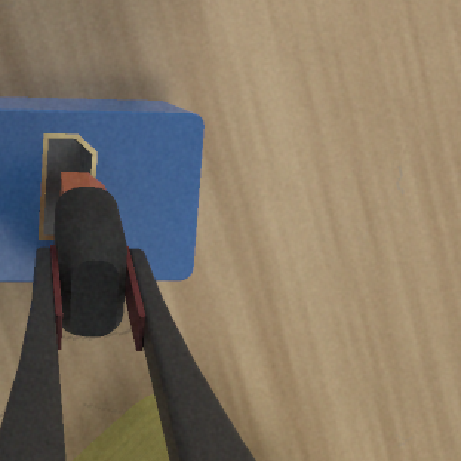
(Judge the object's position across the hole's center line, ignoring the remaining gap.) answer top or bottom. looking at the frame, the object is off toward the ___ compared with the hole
bottom
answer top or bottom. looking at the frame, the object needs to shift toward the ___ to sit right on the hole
top
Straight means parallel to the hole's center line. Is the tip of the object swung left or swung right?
It's swung right.
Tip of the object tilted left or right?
Right
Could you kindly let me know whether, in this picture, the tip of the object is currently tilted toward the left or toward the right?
The tip is tilted toward the right.
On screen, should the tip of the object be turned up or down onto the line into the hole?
down
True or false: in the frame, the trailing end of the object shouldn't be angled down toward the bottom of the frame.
True
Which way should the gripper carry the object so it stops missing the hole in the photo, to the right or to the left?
It should carry it to the left.
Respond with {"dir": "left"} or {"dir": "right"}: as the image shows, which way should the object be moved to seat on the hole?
{"dir": "left"}
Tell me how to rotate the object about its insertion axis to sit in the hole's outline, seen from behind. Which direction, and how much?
Clockwise, 3 degrees
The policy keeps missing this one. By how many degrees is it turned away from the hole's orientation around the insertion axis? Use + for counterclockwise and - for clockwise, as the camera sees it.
3°
